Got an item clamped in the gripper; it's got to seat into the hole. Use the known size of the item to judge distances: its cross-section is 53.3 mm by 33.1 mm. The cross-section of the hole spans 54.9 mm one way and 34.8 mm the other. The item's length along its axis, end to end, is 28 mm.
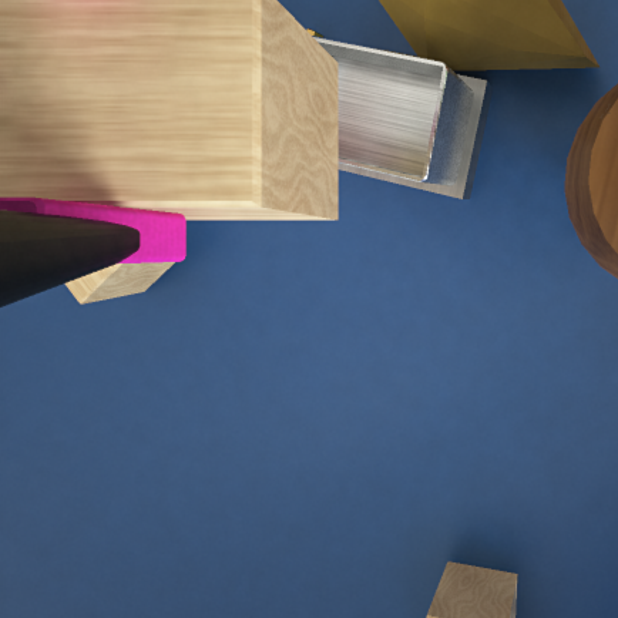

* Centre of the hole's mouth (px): (353, 106)
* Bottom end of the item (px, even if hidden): (214, 142)
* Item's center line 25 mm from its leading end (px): (93, 99)
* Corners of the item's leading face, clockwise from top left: (93, 68), (335, 68), (335, 216), (93, 216)
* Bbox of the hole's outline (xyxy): [270, 35, 443, 177]
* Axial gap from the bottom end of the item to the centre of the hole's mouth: 50 mm
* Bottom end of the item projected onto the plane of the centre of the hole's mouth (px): (346, 164)
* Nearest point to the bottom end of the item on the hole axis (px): (220, 50)
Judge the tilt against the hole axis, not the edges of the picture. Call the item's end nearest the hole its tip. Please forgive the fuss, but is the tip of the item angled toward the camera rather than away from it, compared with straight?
No
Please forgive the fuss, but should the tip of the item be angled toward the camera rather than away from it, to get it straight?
Yes
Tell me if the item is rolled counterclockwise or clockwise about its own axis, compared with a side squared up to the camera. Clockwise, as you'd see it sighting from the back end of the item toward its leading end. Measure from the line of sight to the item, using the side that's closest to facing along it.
Counterclockwise
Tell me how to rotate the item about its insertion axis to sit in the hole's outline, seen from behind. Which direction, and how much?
Clockwise, 14 degrees
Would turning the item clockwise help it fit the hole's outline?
Yes.
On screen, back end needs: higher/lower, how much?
Lower, 9°
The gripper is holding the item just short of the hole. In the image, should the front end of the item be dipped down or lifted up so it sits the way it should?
up
